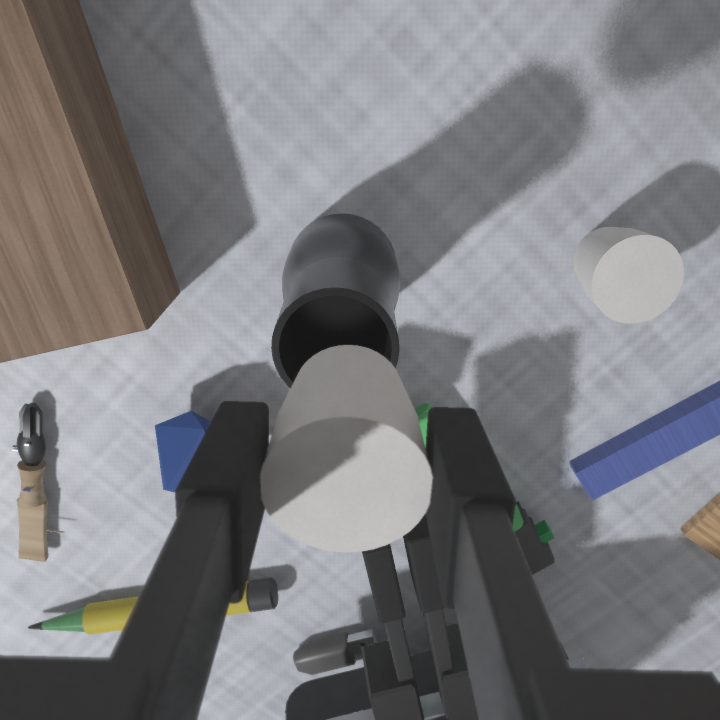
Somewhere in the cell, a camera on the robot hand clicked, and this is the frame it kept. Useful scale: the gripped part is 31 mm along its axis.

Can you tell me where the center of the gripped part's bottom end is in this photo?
(348, 392)
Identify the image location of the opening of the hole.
(335, 349)
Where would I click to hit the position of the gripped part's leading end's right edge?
(401, 395)
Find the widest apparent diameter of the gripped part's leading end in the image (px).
108
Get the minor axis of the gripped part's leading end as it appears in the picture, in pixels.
91
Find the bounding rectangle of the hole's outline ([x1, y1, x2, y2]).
[278, 295, 391, 400]
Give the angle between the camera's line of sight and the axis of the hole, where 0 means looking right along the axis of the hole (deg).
21
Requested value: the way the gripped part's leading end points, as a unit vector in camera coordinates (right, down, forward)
[0.00, -0.49, 0.87]
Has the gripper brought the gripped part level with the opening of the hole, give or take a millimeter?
No
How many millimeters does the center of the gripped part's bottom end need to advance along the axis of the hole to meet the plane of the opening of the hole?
29.3 mm
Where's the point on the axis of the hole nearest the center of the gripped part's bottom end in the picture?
(330, 400)
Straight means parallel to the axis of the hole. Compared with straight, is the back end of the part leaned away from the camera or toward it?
Away from the camera
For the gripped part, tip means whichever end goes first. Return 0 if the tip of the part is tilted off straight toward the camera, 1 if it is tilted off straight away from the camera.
0
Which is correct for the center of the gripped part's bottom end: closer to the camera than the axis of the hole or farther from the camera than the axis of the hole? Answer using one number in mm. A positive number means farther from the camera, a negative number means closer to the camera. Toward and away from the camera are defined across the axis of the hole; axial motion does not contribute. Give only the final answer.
-2.1
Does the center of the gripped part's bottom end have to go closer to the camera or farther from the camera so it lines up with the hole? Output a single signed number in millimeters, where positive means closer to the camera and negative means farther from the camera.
-2.1
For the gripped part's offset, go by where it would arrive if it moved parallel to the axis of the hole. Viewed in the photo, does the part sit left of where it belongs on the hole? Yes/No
No
